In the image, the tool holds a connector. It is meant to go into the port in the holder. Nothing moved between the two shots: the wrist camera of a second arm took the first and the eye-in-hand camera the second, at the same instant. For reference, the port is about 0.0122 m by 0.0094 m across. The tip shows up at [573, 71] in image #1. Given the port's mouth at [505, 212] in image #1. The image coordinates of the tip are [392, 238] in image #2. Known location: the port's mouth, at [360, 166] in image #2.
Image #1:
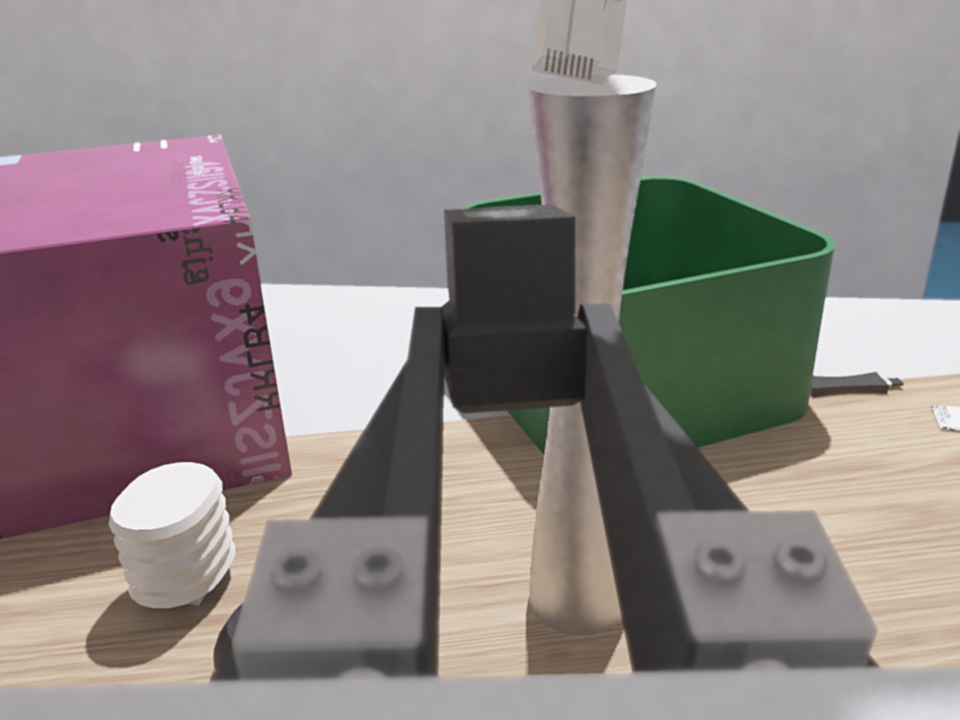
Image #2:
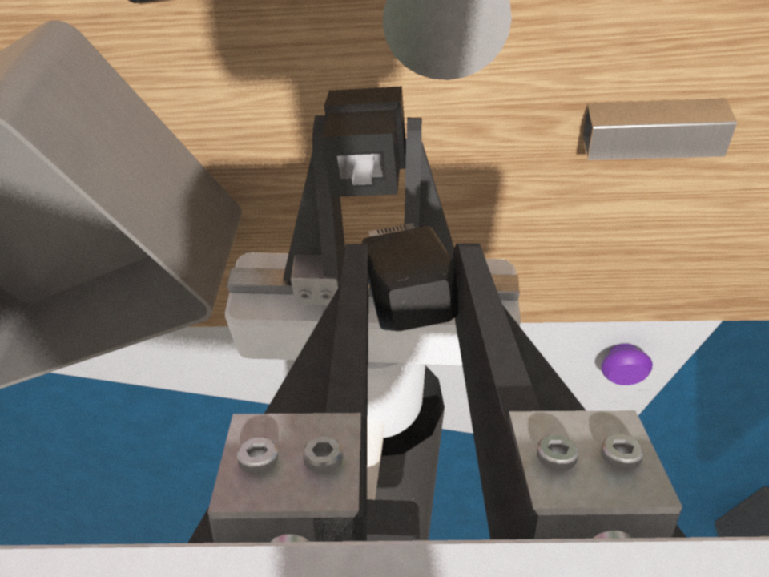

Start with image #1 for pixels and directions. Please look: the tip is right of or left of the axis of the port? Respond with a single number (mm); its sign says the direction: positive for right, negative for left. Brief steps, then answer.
Tip at [573, 71], port at [505, 212]
Gap along the axis ≈ 21.8 mm
Pushed straight in, it lands at [574, 217]
Its miss has a component of 68.4 px right
Scale that way ≈ 6.14 px/mm
Offset = 68.4 / 6.14 = 11.1 mm
Answer: +11.1
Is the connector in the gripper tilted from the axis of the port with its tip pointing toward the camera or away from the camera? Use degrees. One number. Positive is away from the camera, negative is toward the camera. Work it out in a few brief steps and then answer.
If it were straight, the connector would be seen about 92° from end-on
It's seen about 110° from end-on
Its tail end leans 110 - 92 = 18° away from the camera, so its tip points toward the camera
Answer: -18
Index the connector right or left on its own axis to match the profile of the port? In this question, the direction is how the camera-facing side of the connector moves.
Left
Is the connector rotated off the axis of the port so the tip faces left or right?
Left
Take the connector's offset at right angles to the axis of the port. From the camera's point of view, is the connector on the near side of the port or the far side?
The near side.
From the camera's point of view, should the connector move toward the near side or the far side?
Toward the far side.
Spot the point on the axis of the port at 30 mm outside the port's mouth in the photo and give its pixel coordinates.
[500, 22]
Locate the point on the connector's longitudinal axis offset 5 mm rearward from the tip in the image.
[577, 39]
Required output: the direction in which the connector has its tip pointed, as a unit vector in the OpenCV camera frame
[-0.14, 0.99, -0.02]
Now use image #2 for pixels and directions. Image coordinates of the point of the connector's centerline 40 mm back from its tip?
[416, 295]
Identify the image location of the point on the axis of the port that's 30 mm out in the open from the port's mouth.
[349, 224]
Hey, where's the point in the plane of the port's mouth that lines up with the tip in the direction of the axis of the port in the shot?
[396, 196]
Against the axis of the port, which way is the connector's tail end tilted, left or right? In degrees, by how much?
Right, 8°
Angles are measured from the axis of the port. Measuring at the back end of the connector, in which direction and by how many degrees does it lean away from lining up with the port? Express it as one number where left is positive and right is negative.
-8°
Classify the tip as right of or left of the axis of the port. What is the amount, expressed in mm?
Right, 11.5 mm
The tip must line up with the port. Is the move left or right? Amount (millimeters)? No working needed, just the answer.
Left, 11.5 mm
